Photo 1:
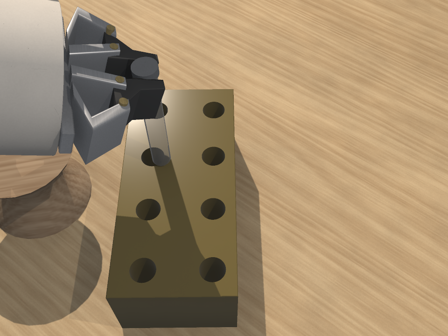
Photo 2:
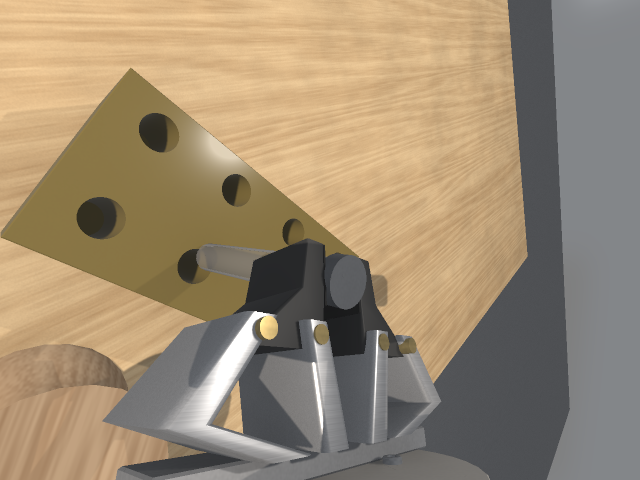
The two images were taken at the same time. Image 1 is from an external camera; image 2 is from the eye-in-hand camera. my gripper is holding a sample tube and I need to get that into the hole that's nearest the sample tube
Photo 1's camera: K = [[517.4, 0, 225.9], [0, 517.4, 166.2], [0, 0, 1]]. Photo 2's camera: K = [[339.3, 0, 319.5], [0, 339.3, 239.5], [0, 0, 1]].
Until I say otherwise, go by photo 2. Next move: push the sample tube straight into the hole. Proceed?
Not yet. Shift the sample tube 5.2 mm down in the image and 4.4 mm closer to the camera. Then guide it straight in.
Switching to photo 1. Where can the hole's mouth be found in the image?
[152, 156]
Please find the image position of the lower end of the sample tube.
[161, 159]
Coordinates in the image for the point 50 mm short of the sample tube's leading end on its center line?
[152, 109]
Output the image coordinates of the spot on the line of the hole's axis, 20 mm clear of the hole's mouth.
[149, 138]
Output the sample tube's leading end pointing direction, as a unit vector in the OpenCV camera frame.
[0.01, 0.57, 0.82]
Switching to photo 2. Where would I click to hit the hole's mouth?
[195, 266]
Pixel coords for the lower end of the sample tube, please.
[208, 256]
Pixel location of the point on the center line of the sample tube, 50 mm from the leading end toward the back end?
[274, 268]
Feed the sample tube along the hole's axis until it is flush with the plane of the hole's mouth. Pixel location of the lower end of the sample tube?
[207, 256]
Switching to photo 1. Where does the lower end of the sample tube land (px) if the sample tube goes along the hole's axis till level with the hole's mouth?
[161, 160]
